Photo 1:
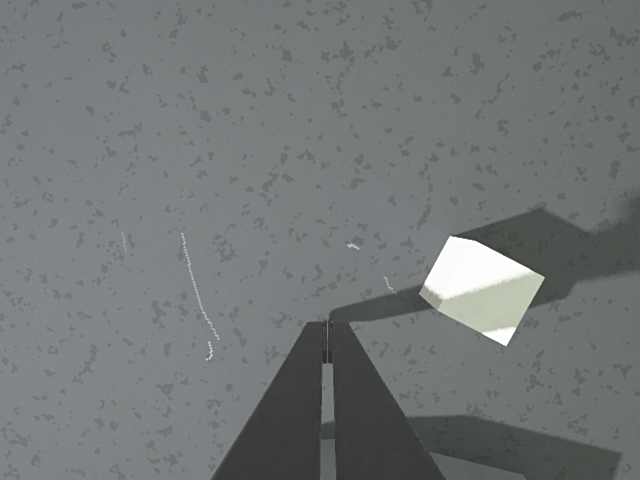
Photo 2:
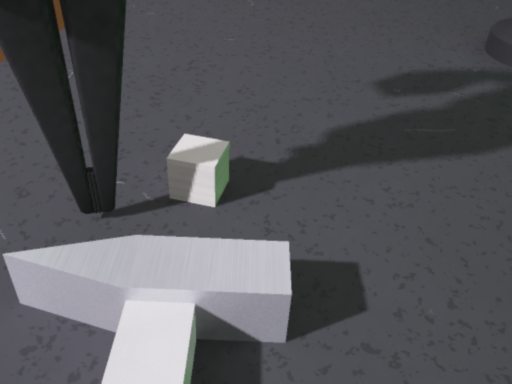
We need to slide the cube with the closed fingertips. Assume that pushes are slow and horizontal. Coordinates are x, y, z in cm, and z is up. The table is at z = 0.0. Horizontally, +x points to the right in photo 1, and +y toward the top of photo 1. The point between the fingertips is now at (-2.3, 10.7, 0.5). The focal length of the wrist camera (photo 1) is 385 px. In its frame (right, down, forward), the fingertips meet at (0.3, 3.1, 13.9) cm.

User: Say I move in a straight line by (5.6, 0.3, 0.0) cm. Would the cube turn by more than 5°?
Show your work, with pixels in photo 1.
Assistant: The push goes from (327, 326) to (484, 317).
In photo 1, it goes mostly right.
The center of mass is at (475, 286). Projected to the push's height, it's at (468, 282).
The push's line passes below the center of mass.
Pushing right, below the center of mass, turns it counterclockwise.
Answer: Yes.
